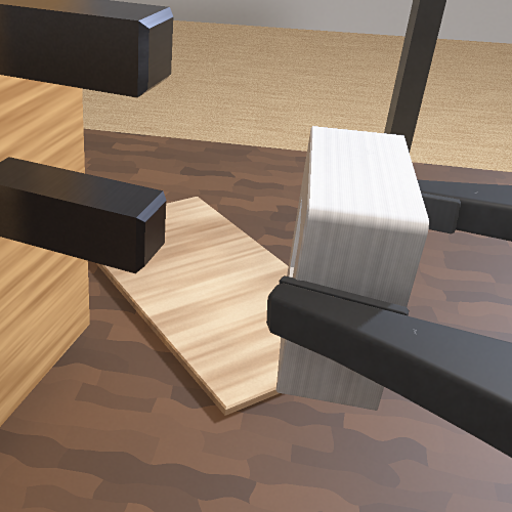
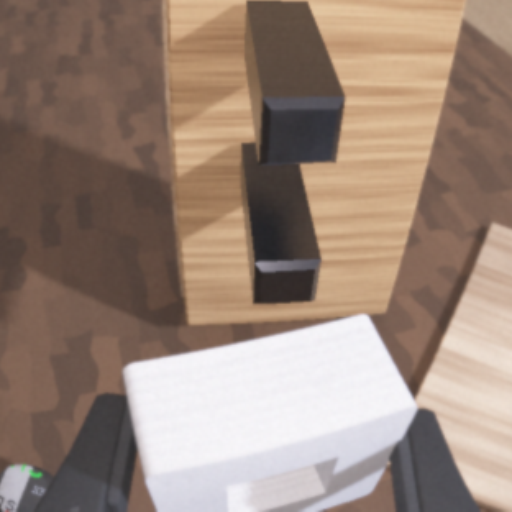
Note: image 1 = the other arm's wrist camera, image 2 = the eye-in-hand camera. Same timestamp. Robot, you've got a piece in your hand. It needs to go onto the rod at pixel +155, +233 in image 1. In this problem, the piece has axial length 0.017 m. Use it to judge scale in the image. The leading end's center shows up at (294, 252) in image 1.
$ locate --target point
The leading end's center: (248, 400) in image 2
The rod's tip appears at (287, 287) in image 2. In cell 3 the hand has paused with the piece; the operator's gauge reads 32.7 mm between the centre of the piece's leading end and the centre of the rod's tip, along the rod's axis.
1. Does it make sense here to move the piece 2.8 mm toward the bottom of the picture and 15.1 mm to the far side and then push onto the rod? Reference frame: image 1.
Not yet. Tilt the piece's tail end 5.6 deg toward the bottom of the picture and 9.9 deg to the near side, pivoting on its leading end. Then make that move, and push it straight on.
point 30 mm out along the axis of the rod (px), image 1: (287, 265)
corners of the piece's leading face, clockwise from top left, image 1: (311, 123), (307, 209), (275, 396), (285, 281)
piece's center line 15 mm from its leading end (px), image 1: (379, 264)
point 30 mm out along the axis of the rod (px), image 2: (308, 409)
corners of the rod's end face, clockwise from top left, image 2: (261, 271), (315, 269), (310, 301), (260, 304)
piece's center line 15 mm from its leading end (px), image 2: (277, 480)
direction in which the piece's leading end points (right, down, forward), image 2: [-0.34, -0.55, 0.76]
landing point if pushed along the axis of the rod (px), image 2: (234, 257)
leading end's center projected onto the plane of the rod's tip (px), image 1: (133, 214)
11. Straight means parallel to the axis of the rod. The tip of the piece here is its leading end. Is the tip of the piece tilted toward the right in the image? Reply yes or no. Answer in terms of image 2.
no
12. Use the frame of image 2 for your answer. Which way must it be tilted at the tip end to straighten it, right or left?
right
